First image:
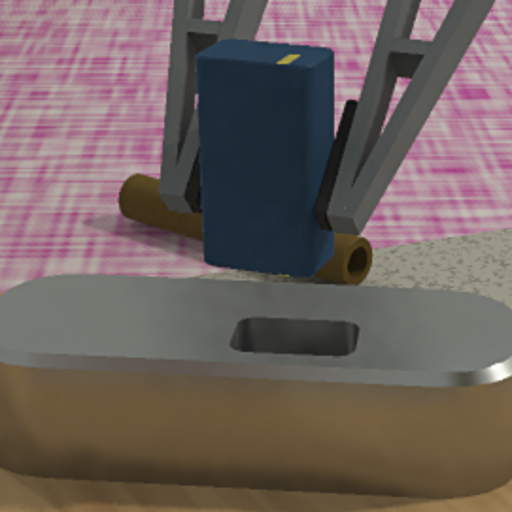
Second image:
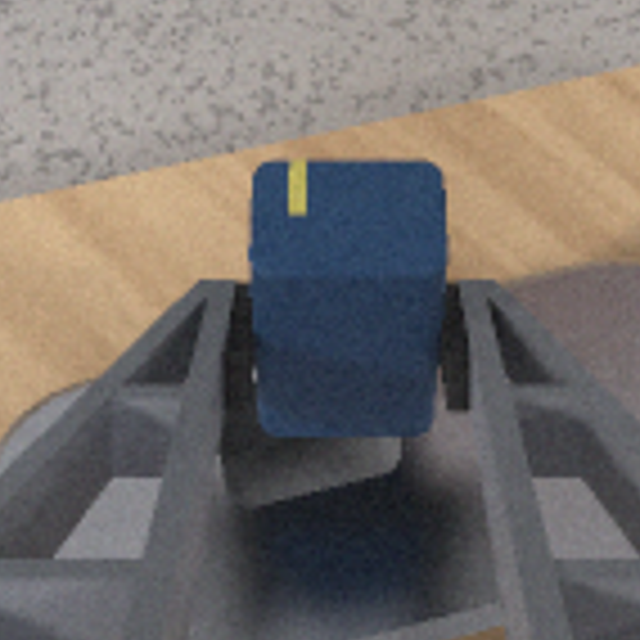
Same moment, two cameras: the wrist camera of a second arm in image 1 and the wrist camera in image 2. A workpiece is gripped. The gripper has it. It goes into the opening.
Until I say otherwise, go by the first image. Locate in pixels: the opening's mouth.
[295, 336]
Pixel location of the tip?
[269, 259]
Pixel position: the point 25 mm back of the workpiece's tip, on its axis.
[265, 85]
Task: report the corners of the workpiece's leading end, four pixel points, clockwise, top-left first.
[199, 265], [230, 238], [338, 252], [310, 280]
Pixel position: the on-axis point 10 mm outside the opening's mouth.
[295, 271]
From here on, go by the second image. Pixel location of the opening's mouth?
[306, 429]
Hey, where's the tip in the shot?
[346, 380]
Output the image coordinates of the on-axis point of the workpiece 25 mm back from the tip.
[348, 243]
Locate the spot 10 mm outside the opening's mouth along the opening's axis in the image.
[304, 382]
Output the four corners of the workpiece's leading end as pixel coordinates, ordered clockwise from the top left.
[262, 325], [430, 326], [434, 438], [257, 438]
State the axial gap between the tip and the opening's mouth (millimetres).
11.2 mm
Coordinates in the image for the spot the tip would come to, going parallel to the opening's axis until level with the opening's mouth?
[346, 433]
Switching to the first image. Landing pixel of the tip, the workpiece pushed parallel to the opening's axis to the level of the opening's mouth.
[270, 331]
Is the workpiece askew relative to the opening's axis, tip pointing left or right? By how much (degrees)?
0°
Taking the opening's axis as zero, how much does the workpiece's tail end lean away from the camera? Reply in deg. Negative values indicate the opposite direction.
0
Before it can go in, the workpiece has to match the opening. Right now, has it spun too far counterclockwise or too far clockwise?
clockwise
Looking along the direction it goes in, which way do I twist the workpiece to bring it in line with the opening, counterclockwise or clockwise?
Twist it 14° counterclockwise.
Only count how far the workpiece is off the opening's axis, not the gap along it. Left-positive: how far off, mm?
3.6 mm
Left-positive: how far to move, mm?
-3.6 mm
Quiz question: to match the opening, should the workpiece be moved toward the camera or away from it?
Toward it
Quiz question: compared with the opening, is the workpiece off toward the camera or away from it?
Away from it
